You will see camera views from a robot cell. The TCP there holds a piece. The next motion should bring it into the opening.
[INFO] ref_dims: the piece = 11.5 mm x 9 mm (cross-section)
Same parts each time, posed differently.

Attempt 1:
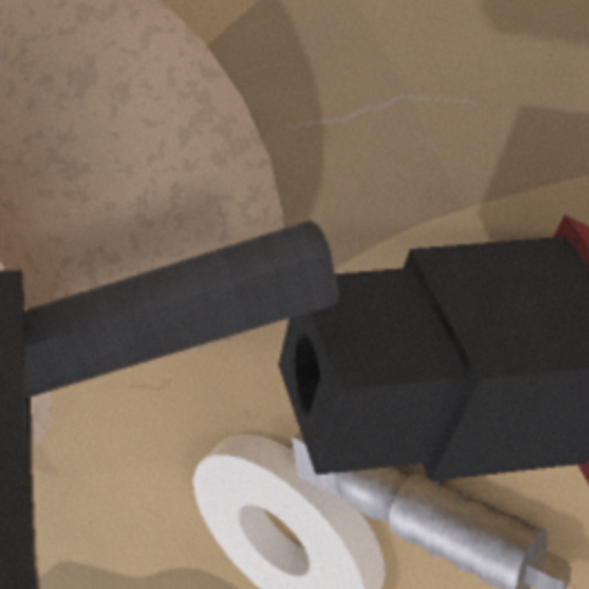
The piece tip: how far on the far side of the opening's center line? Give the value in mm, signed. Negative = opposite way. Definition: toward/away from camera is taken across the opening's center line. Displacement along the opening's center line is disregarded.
-20.1
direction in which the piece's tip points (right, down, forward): [0.95, -0.30, -0.09]

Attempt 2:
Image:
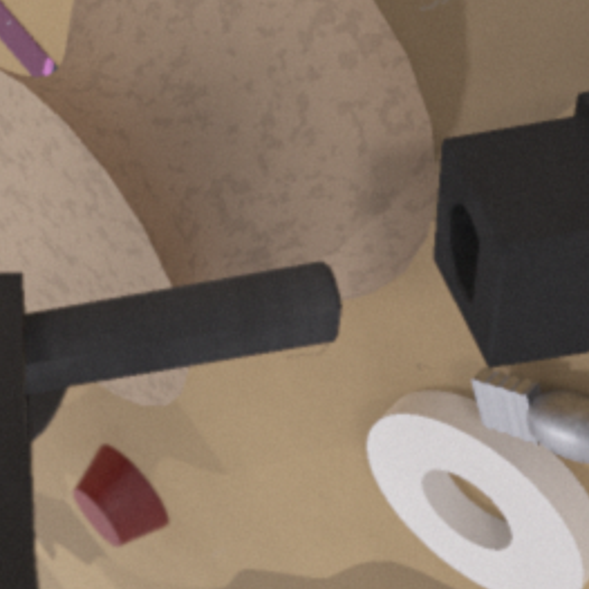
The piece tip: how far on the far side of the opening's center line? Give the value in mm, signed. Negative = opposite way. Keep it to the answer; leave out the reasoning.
0.4
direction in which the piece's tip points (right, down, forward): [0.98, -0.18, -0.08]

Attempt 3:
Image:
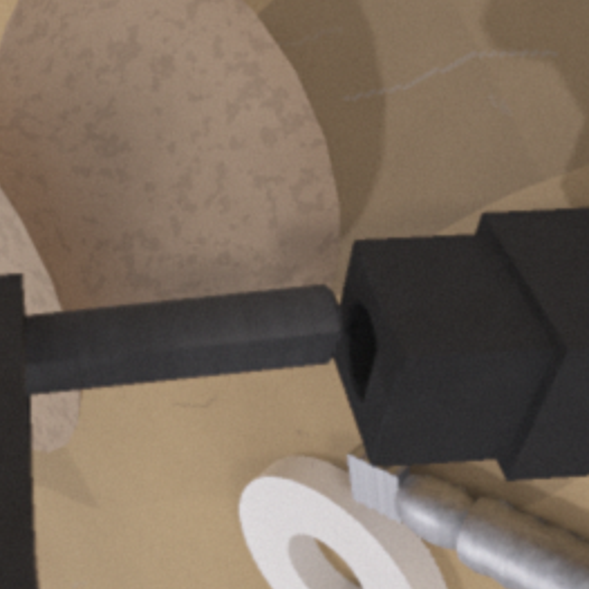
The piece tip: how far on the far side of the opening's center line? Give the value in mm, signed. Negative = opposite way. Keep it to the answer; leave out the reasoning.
1.6
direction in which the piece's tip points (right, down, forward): [0.99, -0.10, 0.01]

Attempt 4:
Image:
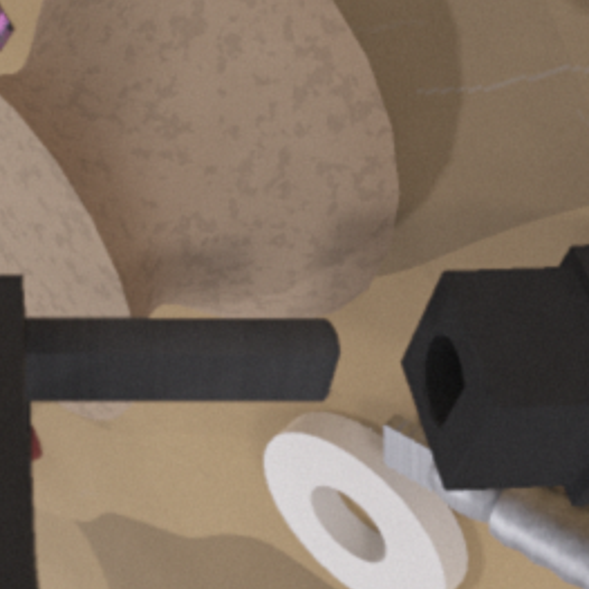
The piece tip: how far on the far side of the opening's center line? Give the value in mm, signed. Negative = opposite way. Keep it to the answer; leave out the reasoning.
2.3
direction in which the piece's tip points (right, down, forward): [1.00, 0.01, 0.05]

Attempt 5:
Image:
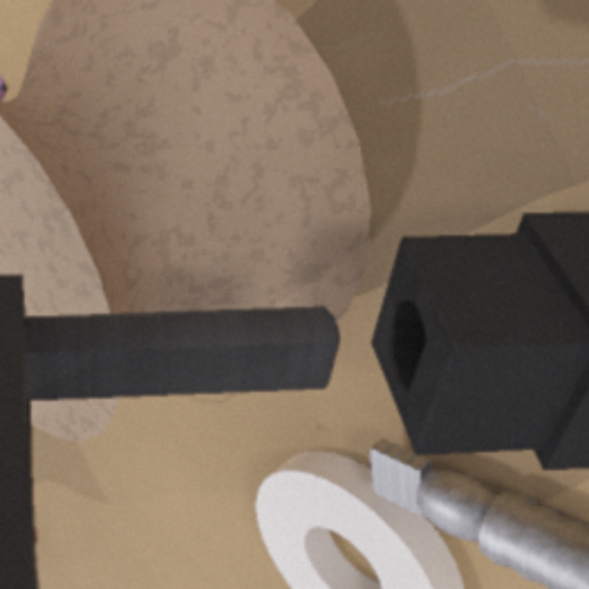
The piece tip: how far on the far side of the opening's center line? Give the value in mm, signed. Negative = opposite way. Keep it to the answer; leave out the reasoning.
0.0
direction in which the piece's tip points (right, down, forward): [1.00, -0.03, 0.06]

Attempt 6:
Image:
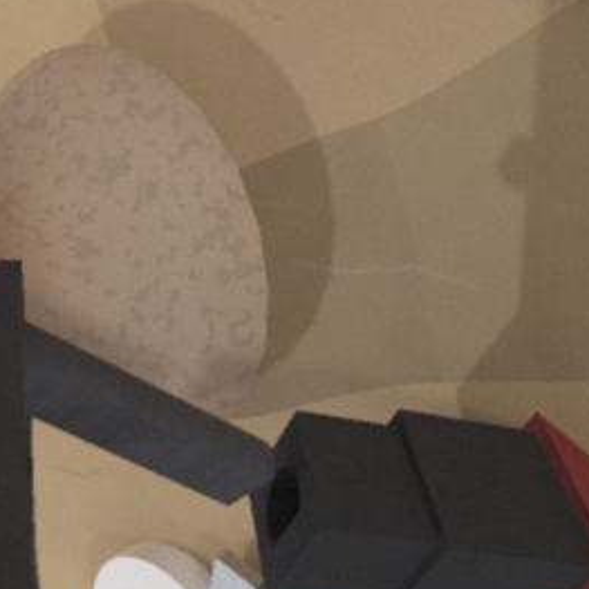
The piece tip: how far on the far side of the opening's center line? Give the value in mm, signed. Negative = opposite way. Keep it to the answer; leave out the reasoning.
-3.1
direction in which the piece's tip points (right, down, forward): [0.81, 0.46, 0.37]

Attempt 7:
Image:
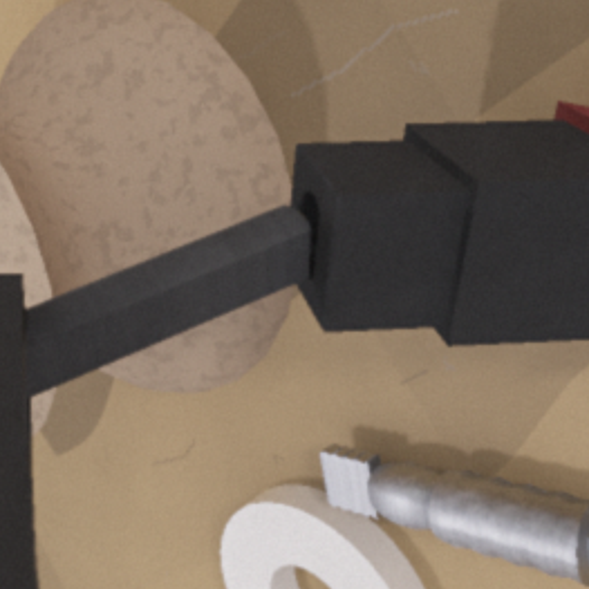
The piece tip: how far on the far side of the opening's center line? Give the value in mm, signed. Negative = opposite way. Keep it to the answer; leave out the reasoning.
-1.8
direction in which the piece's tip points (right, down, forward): [0.90, -0.36, 0.24]
